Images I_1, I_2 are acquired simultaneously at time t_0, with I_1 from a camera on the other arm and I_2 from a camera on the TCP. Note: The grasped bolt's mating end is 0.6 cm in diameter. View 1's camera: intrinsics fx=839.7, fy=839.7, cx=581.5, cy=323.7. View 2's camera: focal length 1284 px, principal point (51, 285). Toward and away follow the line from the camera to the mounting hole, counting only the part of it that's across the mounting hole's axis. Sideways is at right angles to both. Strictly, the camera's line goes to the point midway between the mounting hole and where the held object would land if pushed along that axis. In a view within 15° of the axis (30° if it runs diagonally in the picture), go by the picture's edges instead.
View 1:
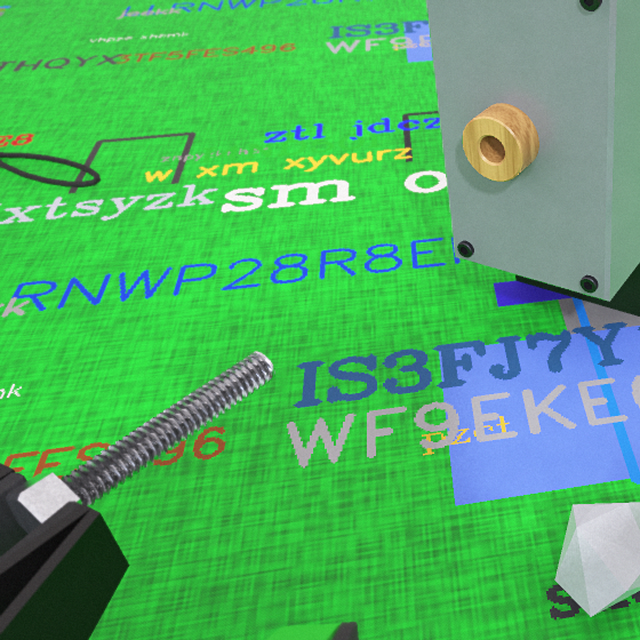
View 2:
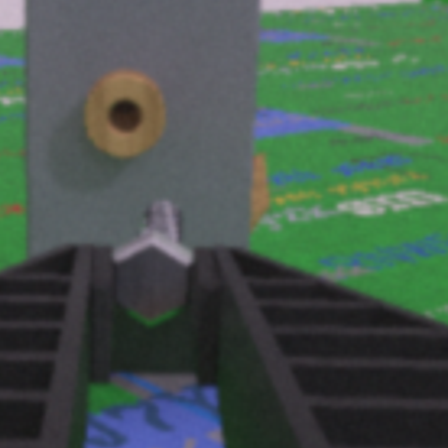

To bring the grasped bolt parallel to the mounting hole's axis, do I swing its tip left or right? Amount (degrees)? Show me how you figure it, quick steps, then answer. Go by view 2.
Tip at (162, 219)
30 mm back along its center line: (155, 261)
If it were straight, that would be at (170, 277)
The difference has a component of 15.2 px left
At about 7.91 px/mm, that's 15.2 / 7.91 = 1.9 mm
Its tail end leans asin(1.9 / 30) = 4° that way, so its tip points right
So: left, 4 degrees
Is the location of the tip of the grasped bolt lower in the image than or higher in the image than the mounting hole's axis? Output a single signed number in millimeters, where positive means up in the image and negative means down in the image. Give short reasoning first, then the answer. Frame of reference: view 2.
Tip at (162, 219), mounting hole at (124, 117)
Gap along the axis ≈ 87.2 mm
Pushed straight in, it lands at (150, 119)
Its miss has a component of 2.4 px down in the image
Scale that way ≈ 4.64 px/mm
Offset = 2.4 / 4.64 = 0.5 mm
So: -0.5
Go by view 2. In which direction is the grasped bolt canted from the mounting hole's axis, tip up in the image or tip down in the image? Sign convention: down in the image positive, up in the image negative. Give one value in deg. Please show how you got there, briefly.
Tip at (162, 219)
30 mm back along its center line: (155, 261)
If it were straight, that would be at (170, 277)
The difference has a component of 16.4 px up in the image
At about 7.56 px/mm, that's 16.4 / 7.56 = 2.2 mm
Its tail end leans asin(2.2 / 30) = 4° that way, so its tip points down in the image
So: 4
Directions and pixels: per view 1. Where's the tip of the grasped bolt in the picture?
(264, 365)
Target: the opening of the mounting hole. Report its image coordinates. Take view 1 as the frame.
(491, 150)
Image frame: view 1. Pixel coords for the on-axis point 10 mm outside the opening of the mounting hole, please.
(470, 167)
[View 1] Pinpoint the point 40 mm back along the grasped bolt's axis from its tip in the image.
(46, 511)
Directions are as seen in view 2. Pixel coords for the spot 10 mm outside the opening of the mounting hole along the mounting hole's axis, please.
(124, 125)
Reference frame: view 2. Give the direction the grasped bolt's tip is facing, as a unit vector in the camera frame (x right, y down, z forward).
[0.12, -0.22, 0.97]
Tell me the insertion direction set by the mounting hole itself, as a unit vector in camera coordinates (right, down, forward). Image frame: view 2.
[0.05, -0.30, 0.95]
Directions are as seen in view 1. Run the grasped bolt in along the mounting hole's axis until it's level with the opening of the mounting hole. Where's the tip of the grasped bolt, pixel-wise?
(510, 156)
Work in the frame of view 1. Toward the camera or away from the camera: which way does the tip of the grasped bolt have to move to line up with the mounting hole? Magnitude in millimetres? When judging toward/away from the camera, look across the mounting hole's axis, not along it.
away, 3.7 mm
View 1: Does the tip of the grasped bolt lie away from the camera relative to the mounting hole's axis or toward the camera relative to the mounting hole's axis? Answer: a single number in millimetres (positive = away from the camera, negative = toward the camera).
-3.7
